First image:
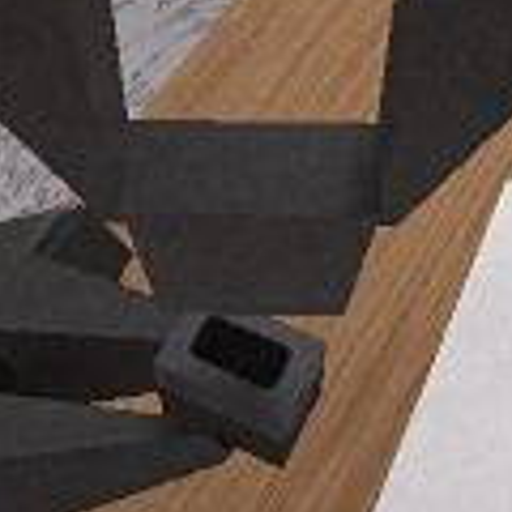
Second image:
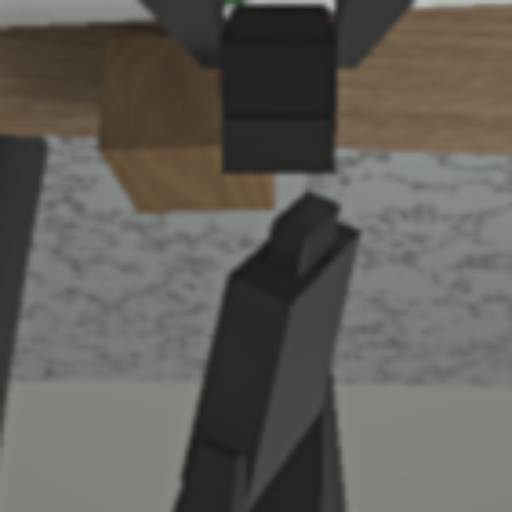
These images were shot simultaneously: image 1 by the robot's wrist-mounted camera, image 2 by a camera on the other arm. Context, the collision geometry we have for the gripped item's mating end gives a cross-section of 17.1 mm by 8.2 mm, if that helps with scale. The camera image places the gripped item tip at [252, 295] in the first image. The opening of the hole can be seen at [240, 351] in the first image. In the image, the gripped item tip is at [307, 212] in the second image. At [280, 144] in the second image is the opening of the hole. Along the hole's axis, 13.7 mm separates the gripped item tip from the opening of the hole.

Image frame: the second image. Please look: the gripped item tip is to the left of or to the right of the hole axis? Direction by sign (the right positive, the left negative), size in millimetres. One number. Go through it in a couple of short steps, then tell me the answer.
Tip at [307, 212], hole at [280, 144]
Gap along the axis ≈ 13.7 mm
Pushed straight in, it lands at [308, 144]
Its miss has a component of 28.1 px to the right
Scale that way ≈ 5.37 px/mm
Offset = 28.1 / 5.37 = 5.2 mm
Answer: 5.2
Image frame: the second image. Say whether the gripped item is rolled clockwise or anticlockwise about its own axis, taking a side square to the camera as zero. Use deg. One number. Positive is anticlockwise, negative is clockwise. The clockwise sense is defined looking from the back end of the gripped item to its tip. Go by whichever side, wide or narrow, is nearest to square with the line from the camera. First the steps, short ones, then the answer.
Across its tip, its midline runs from [289, 204] to [326, 220]
Square to the camera, that would run from [287, 207] to [327, 217]
So it's rolled about 19° anticlockwise
Answer: 19
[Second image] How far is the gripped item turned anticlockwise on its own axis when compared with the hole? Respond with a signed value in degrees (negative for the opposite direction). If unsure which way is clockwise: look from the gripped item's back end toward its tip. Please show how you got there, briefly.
Across its tip, its midline runs from [289, 204] to [326, 220]
Matched to the hole, that would run from [287, 208] to [327, 215]
So it's rolled about 26° anticlockwise
Answer: 26
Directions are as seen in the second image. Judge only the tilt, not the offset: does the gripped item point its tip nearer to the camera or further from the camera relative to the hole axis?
nearer
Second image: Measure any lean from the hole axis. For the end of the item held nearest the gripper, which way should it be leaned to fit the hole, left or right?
right
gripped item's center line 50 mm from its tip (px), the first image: [251, 187]
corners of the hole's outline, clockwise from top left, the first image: [210, 315], [292, 351], [271, 390], [188, 352]
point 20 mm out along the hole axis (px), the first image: [238, 299]
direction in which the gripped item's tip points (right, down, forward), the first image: [0.00, 0.39, 0.92]
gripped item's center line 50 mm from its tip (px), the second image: [260, 417]
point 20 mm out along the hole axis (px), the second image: [280, 243]
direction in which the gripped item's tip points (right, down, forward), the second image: [0.19, -0.91, -0.36]
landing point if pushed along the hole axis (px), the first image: [253, 331]
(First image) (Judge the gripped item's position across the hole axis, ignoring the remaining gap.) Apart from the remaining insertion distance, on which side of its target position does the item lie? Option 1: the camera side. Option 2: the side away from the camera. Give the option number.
2
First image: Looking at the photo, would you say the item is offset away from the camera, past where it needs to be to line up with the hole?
Yes
